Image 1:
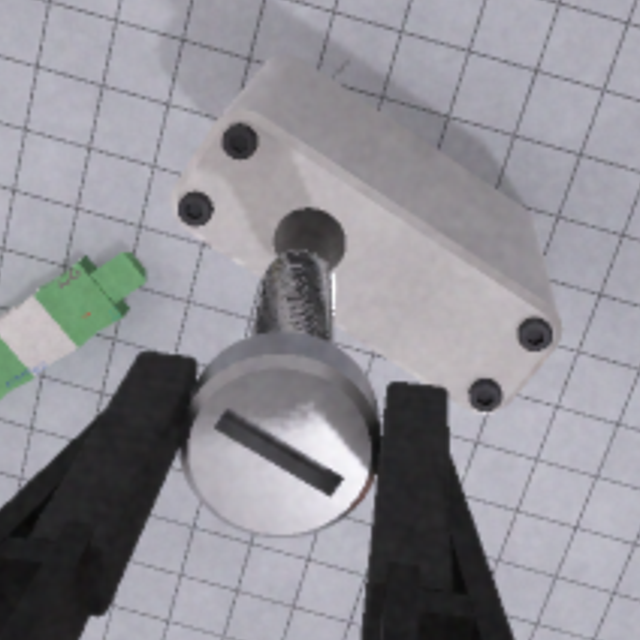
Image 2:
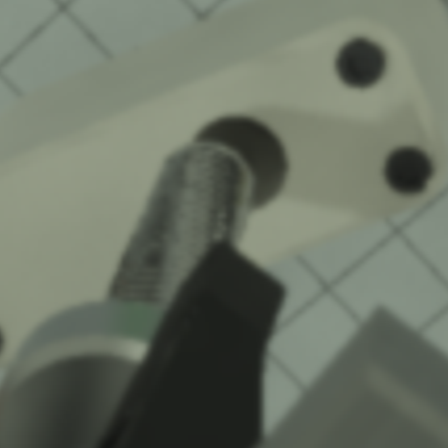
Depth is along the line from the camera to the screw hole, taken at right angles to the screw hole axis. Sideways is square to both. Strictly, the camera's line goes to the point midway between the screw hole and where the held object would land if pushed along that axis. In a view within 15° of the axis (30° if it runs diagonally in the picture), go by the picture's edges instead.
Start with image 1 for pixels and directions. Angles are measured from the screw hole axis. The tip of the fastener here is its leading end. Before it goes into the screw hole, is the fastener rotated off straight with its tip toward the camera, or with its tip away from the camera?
It's rotated with its tip away from the camera.
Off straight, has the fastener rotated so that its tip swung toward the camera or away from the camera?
Away from the camera
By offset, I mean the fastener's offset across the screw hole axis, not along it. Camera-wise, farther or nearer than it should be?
Farther
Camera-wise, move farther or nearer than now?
Nearer
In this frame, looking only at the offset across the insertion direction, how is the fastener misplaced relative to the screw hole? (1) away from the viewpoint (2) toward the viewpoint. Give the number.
1
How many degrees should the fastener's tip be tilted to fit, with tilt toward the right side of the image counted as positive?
4°
